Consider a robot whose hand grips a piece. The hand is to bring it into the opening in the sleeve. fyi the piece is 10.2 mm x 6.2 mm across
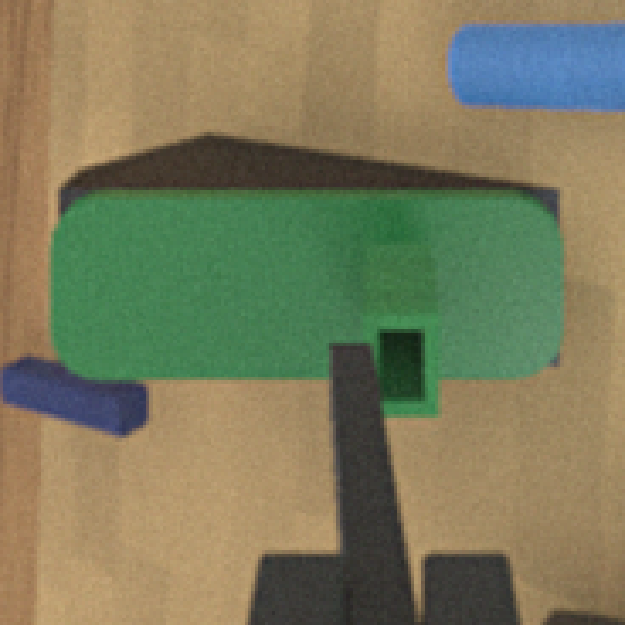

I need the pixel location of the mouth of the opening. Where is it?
(402, 365)
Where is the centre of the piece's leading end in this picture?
(350, 378)
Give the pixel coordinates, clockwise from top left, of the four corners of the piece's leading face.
(329, 343), (371, 342), (371, 412), (329, 413)
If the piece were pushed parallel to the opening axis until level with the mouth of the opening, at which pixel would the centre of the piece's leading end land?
(351, 365)
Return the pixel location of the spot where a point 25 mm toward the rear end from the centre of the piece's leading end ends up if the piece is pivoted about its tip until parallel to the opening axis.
(344, 470)
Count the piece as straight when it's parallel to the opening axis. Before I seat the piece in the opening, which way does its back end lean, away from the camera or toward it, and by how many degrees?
Toward the camera, by 2 degrees.
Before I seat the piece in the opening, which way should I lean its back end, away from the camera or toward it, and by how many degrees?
Away from the camera, by 2 degrees.
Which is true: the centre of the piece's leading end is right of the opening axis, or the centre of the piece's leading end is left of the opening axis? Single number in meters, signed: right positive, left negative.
-0.0076
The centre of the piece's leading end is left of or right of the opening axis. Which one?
Left
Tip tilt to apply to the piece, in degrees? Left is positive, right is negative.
-5°
